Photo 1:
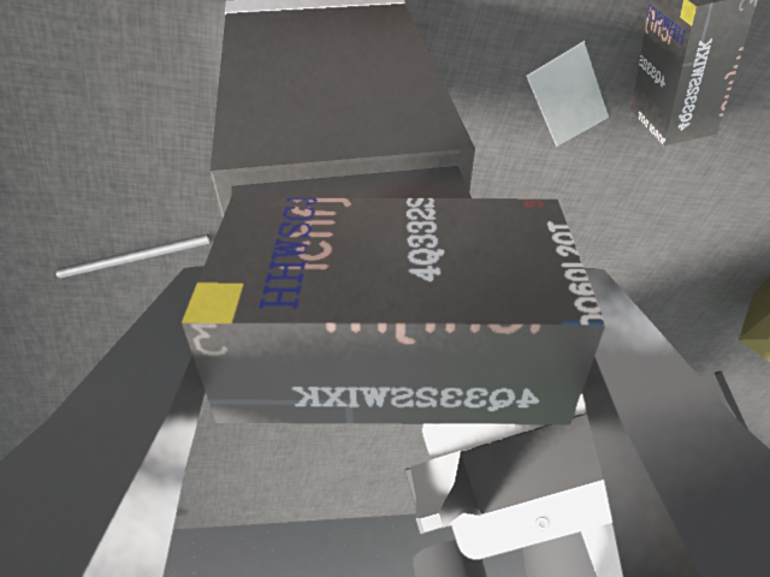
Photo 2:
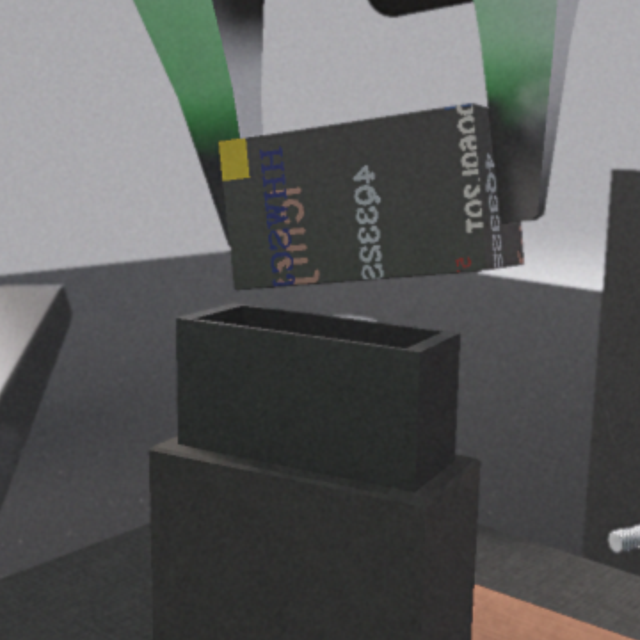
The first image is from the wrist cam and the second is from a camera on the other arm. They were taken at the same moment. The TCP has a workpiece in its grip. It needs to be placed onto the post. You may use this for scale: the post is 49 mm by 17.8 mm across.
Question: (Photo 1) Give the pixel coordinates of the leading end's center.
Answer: [393, 248]
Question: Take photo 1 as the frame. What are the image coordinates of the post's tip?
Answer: [363, 283]
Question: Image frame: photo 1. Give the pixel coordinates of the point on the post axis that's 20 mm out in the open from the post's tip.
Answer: [377, 363]
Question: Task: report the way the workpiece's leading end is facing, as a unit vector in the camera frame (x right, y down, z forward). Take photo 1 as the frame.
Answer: [0.01, -0.67, 0.75]
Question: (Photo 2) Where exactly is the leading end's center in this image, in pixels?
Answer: [378, 278]
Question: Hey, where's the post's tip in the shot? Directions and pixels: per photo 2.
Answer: [317, 325]
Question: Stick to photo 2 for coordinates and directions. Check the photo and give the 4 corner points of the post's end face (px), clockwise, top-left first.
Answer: [175, 317], [233, 302], [460, 332], [419, 352]
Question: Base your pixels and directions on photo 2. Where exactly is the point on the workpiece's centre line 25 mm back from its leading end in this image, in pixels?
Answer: [366, 146]
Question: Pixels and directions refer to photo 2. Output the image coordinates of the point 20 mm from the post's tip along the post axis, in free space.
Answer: [318, 214]
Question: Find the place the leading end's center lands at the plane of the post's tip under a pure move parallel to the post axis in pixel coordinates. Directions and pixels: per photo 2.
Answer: [377, 314]
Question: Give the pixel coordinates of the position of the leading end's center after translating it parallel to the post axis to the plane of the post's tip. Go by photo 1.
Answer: [387, 222]
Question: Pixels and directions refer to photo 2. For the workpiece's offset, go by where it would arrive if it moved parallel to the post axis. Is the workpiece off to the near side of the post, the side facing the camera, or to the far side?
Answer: far
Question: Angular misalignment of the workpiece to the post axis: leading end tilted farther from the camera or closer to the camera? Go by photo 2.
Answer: closer
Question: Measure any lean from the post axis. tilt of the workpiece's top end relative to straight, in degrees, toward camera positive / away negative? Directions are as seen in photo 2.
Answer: -8°
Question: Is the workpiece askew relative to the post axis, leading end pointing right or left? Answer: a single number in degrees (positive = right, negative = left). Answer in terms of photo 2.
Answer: 7
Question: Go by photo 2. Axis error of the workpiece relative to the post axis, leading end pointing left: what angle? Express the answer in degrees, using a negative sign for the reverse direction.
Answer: -7
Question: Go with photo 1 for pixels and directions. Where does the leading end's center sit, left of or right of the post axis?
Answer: right
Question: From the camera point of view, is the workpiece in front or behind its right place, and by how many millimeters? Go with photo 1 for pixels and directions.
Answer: In front, 13.9 mm
